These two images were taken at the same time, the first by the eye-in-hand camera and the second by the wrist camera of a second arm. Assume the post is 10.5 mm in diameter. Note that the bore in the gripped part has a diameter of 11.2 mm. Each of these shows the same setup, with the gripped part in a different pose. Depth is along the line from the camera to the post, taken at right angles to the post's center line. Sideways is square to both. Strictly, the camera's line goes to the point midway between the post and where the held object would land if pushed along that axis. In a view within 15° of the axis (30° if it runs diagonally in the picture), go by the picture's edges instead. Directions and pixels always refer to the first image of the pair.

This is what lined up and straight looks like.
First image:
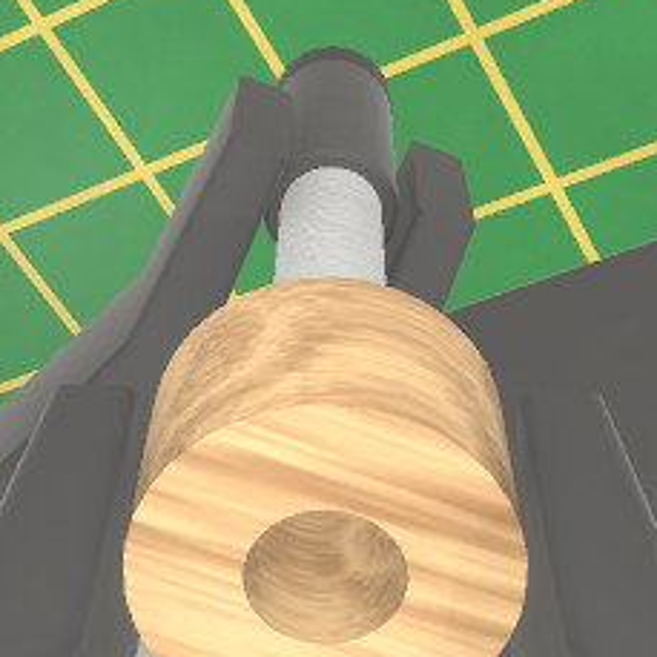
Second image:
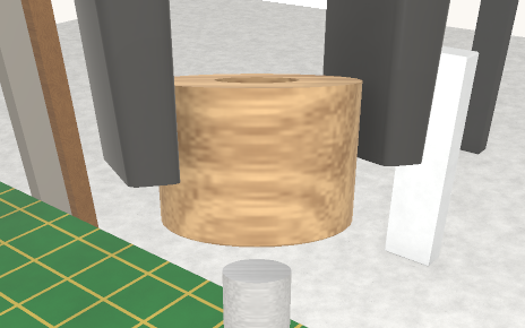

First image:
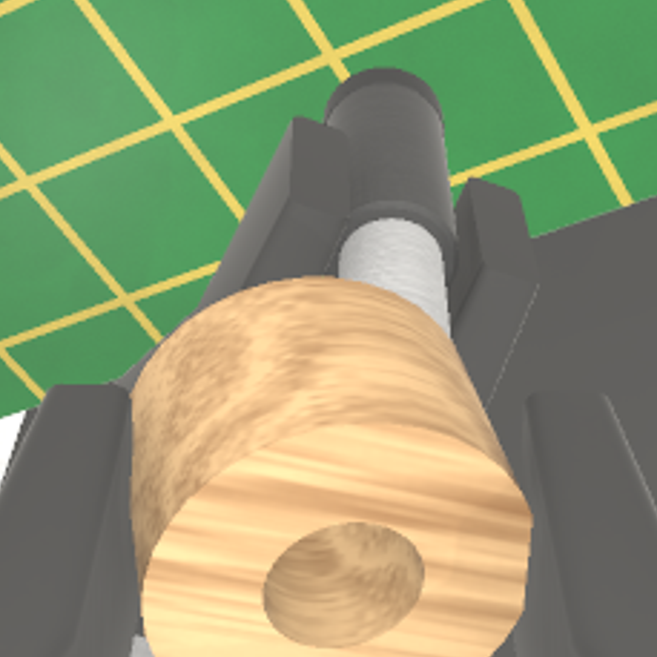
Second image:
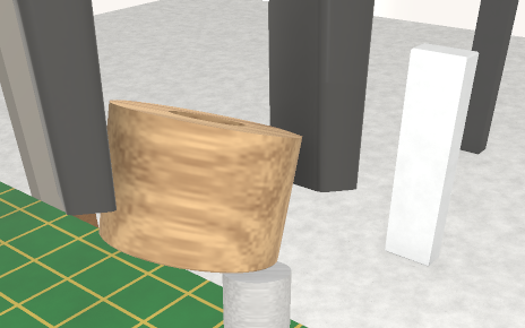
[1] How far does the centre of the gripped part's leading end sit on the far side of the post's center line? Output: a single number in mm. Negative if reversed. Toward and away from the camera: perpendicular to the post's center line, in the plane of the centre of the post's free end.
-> -7.0
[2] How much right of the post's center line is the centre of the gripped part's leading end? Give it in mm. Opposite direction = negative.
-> -8.2
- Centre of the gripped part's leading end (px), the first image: (298, 425)

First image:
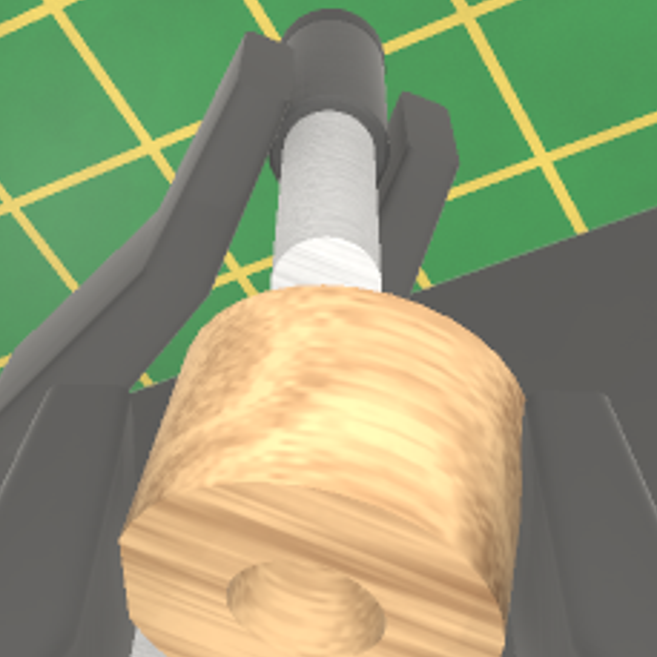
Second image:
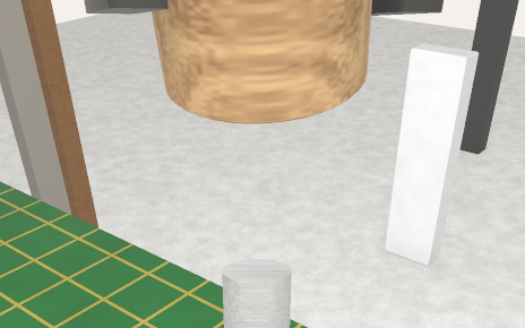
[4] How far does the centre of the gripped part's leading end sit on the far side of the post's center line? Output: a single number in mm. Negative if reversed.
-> -3.0
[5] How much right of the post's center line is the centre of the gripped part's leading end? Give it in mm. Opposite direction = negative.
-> 2.4
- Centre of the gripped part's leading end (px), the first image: (354, 411)

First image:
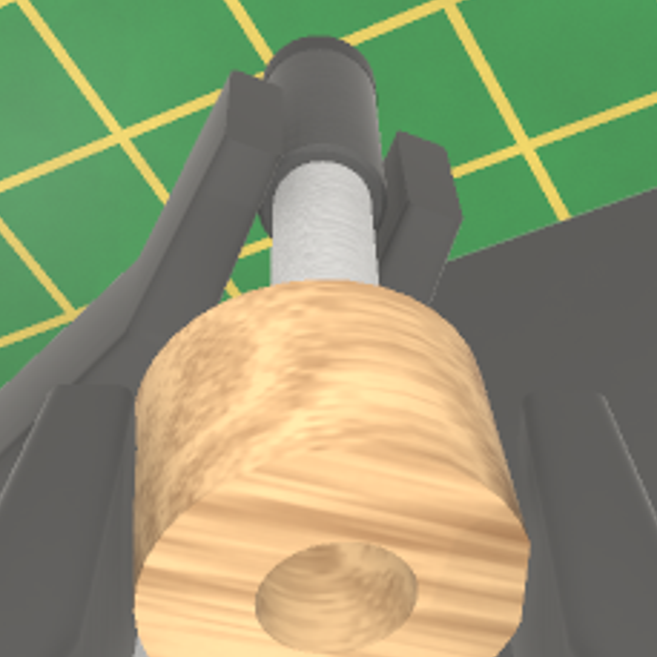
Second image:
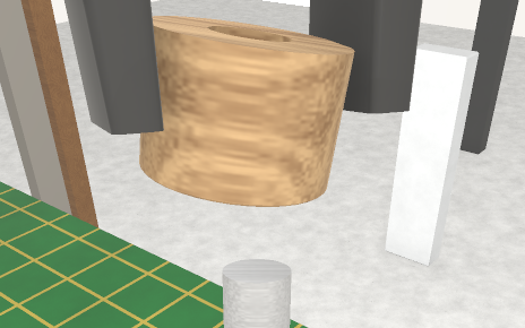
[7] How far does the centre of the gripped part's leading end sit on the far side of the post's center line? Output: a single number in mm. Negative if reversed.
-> -4.8
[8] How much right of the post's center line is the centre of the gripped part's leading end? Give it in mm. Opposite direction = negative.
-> -1.5
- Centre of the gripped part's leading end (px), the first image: (310, 417)

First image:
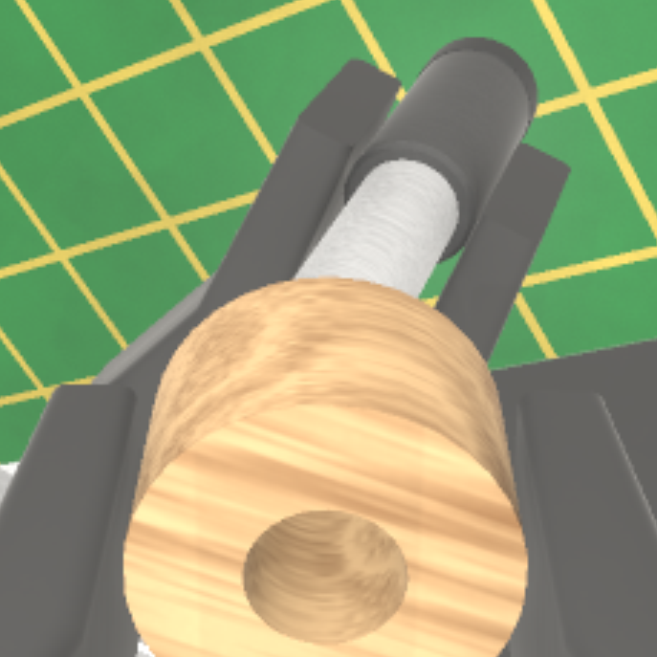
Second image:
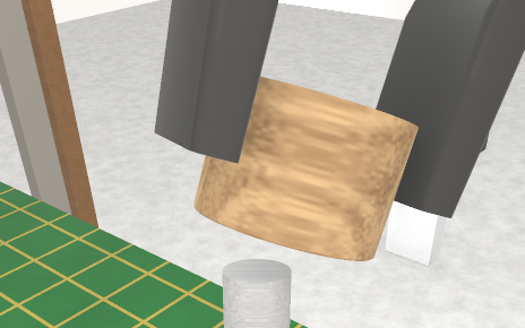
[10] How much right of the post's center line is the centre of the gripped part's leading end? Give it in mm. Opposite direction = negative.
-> 4.0
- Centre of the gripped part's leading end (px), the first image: (327, 430)

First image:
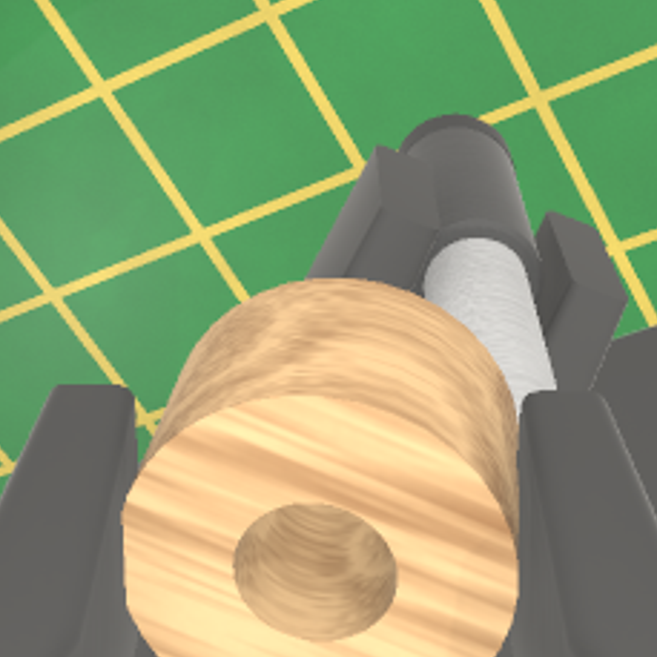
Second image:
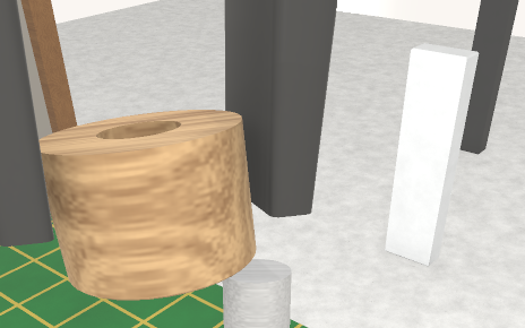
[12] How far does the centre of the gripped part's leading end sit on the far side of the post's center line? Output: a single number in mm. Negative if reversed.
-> -5.0
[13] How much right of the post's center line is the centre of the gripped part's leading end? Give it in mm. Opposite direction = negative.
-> -12.8
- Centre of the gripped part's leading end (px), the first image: (344, 434)
